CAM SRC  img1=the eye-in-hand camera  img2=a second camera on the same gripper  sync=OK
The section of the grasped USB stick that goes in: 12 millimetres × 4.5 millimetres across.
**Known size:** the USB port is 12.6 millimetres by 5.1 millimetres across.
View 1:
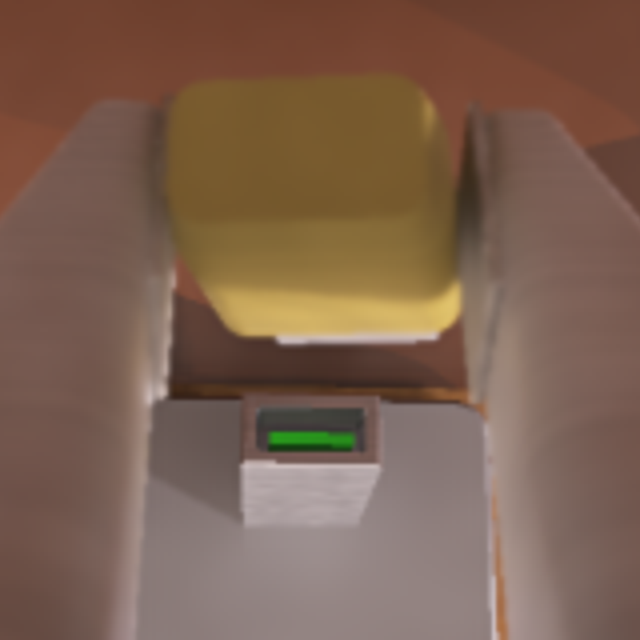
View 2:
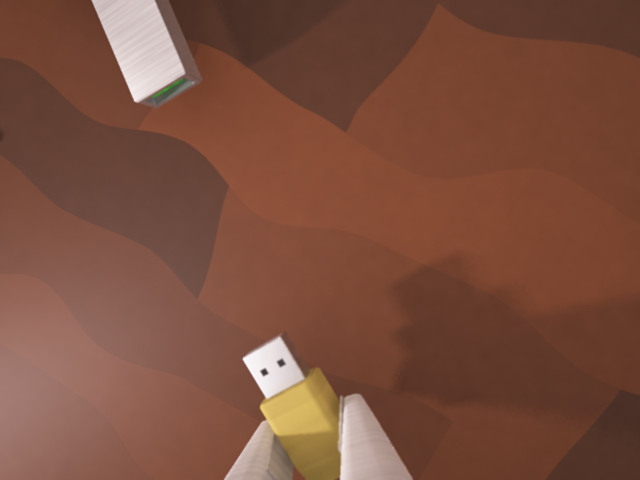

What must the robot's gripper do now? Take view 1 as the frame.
Swing the grasped USB stick's rear end 8.7° right, pivoting on its leading end. Move the grasped USB stick 1.2 mm left and 4.2 mm up in the image. Then push it straight in.
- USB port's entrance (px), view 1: [311, 429]
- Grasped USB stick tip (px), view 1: [357, 313]
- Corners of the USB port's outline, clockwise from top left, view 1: [257, 405], [366, 407], [366, 453], [256, 451]
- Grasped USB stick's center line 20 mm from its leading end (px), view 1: [327, 232]
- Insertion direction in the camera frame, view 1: [-0.01, 0.40, 0.91]
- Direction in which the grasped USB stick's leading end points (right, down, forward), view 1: [0.14, 0.41, 0.90]
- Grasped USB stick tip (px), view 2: [264, 344]
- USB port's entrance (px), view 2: [169, 92]
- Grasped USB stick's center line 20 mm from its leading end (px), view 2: [305, 413]
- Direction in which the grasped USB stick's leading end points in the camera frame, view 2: [-0.52, -0.85, 0.04]
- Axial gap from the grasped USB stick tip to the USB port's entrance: 69.4 mm
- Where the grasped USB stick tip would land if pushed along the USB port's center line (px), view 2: [156, 90]
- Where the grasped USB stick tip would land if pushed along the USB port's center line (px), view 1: [322, 466]
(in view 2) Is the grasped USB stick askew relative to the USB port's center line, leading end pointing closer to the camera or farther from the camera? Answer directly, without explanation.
Farther
